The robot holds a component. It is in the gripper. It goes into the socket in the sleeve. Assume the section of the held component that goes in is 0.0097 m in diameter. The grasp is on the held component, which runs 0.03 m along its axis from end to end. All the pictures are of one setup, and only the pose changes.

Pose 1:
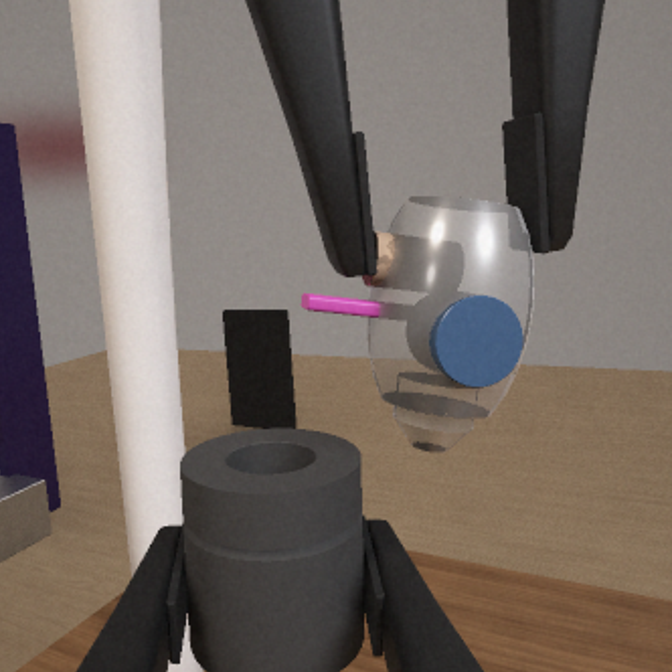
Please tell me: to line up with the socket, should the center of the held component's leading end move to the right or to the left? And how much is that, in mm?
19.3 mm left
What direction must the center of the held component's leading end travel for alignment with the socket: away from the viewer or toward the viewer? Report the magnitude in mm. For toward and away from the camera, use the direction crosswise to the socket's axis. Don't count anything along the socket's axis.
1.7 mm toward
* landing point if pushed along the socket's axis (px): (429, 451)
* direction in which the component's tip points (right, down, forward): [-0.12, 0.99, 0.06]

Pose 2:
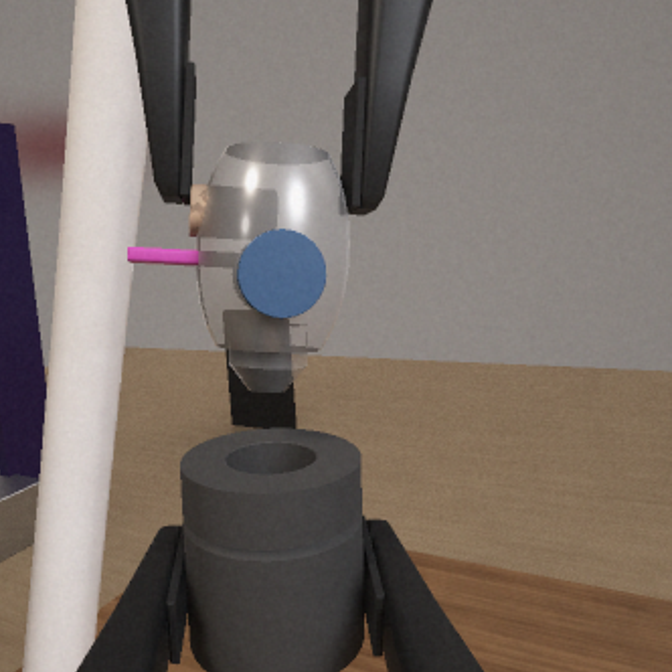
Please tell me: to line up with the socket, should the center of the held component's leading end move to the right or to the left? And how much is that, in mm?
0.2 mm right
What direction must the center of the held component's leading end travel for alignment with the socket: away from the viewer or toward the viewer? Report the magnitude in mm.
3.2 mm toward
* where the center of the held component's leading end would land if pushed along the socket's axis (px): (268, 447)
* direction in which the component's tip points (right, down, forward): [-0.05, 1.00, 0.01]

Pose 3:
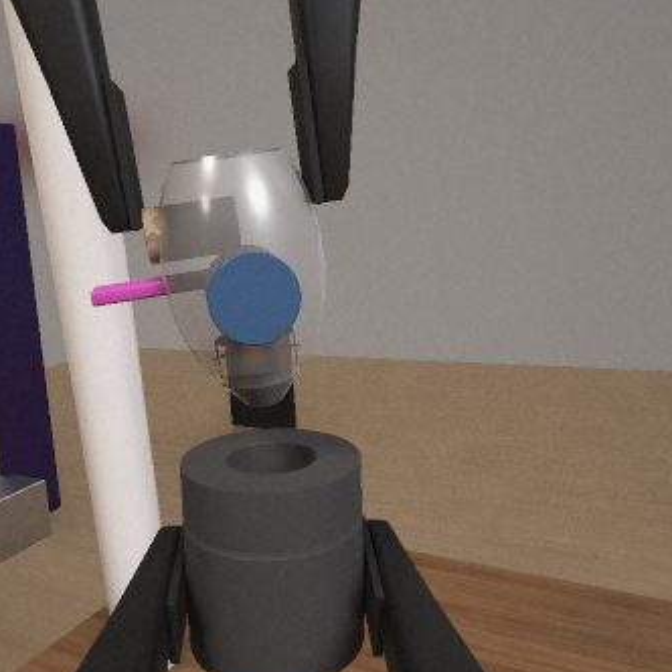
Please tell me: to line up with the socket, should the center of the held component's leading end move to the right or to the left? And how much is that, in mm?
0.6 mm right
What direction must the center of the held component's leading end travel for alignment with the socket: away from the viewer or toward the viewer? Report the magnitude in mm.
1.5 mm toward
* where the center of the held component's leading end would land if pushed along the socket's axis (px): (266, 452)
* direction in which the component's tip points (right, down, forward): [0.14, 0.97, 0.19]

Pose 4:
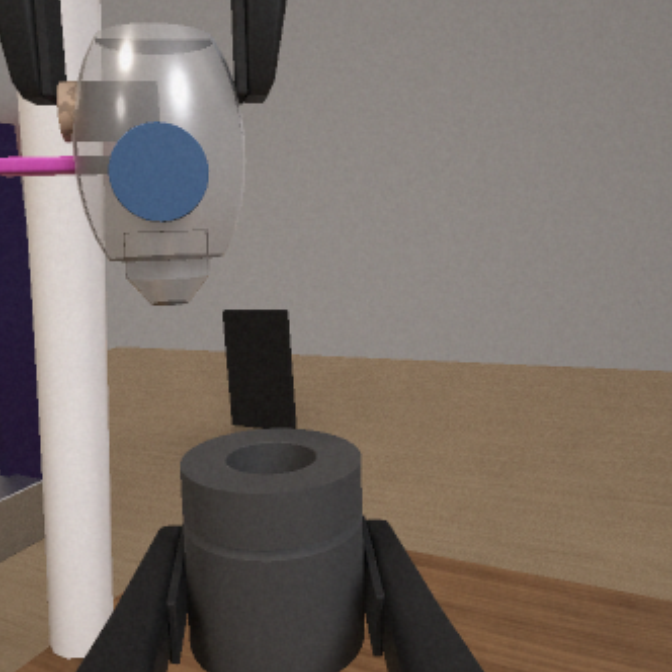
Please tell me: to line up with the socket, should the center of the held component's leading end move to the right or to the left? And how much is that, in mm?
11.2 mm right
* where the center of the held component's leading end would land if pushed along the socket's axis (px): (178, 461)
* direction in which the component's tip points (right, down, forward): [0.03, 0.99, 0.13]

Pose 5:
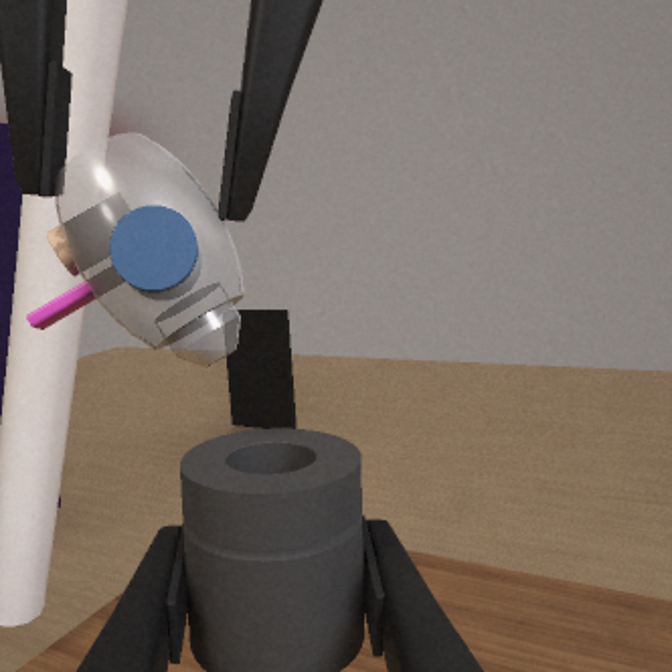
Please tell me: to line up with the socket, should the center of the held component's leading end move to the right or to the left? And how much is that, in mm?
5.6 mm right
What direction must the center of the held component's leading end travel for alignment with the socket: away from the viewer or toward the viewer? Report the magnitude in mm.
5.3 mm toward
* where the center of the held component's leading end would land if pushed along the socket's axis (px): (225, 444)
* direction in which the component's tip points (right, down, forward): [0.53, 0.85, -0.06]

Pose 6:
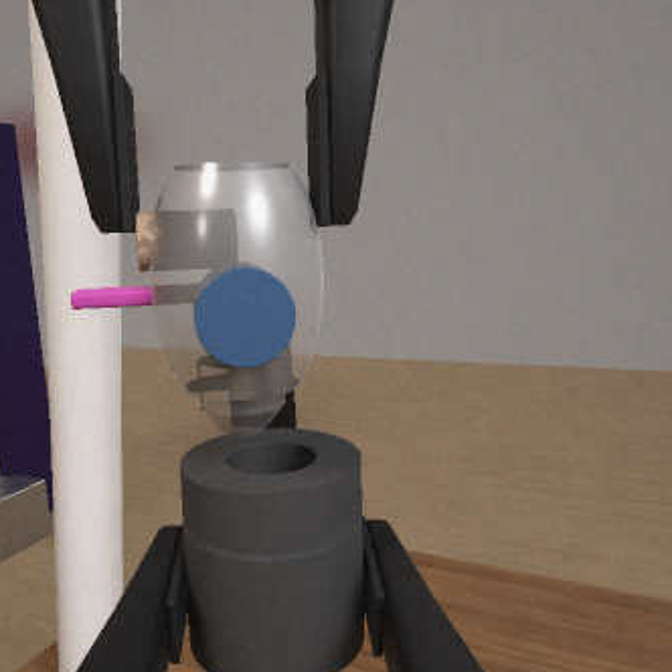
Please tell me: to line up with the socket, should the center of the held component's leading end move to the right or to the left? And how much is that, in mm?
3.1 mm right
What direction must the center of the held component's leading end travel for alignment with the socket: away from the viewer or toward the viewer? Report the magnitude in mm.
4.4 mm away
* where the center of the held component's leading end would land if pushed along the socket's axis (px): (245, 471)
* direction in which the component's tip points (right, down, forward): [0.03, 0.99, 0.13]

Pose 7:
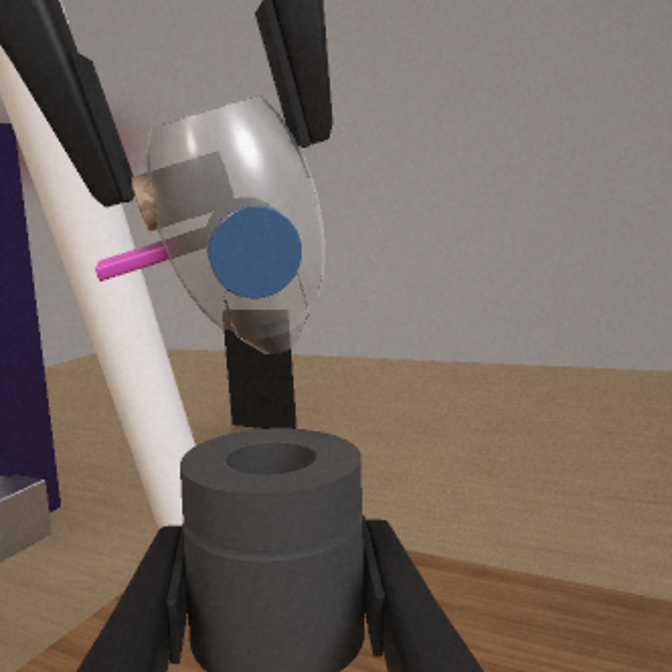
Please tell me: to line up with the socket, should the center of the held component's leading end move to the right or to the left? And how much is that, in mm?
1.6 mm left
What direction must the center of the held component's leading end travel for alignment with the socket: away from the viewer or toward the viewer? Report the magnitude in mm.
4.3 mm toward
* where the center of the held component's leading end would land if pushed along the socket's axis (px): (283, 444)
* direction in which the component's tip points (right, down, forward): [0.28, 0.92, 0.29]

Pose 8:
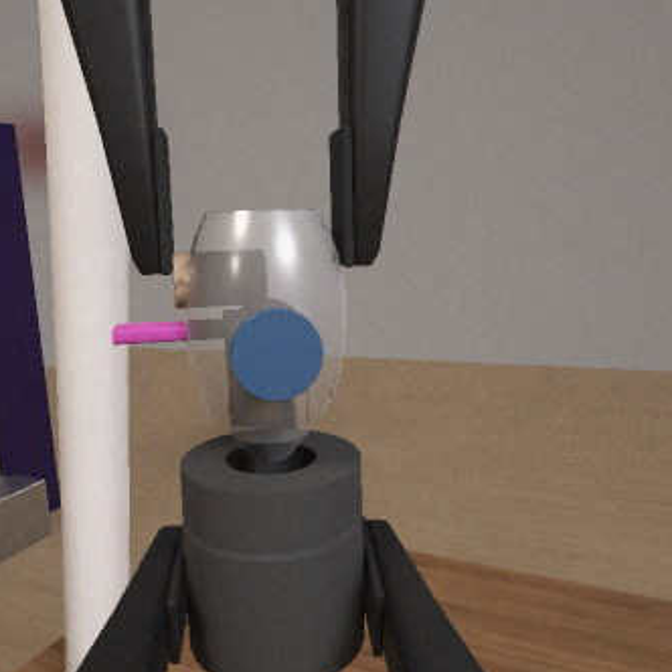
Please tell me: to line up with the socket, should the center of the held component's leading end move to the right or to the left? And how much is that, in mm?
0.0 mm
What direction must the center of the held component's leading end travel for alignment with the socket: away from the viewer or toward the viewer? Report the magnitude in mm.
0.0 mm
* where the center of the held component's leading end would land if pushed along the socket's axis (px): (270, 456)
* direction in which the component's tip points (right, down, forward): [0.03, 0.99, 0.13]
